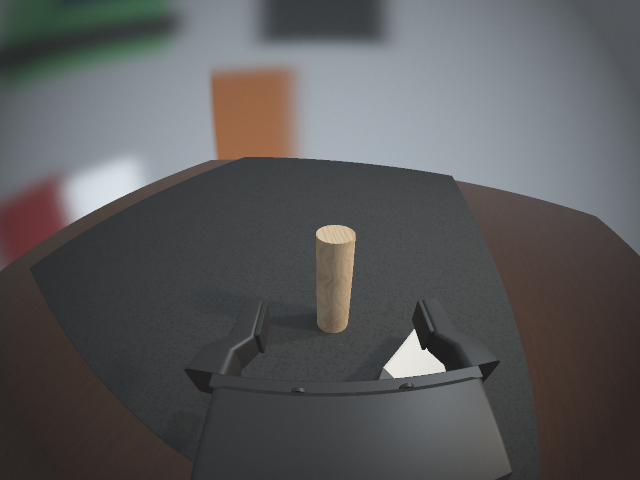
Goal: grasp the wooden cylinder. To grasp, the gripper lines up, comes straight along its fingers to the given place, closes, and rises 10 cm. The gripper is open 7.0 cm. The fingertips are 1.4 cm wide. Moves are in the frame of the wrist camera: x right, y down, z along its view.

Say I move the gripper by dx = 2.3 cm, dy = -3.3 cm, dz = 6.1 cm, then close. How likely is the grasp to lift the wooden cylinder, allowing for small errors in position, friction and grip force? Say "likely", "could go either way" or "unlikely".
unlikely

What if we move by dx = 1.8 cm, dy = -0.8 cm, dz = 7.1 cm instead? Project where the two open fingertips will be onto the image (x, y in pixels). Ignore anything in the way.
(311, 275) and (403, 274)

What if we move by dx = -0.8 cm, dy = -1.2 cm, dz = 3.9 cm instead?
(267, 275) and (380, 275)

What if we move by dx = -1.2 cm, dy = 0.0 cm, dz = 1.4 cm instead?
(253, 303) and (384, 304)

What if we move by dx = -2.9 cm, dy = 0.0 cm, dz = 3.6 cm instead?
(236, 293) and (348, 296)

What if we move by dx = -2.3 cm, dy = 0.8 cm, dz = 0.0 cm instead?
(226, 323) and (369, 327)

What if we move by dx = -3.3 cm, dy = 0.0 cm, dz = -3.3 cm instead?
(171, 328) and (357, 339)

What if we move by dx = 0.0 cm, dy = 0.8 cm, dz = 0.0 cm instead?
(270, 325) and (413, 324)

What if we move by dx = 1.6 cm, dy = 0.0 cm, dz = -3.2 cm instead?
(296, 336) and (475, 326)
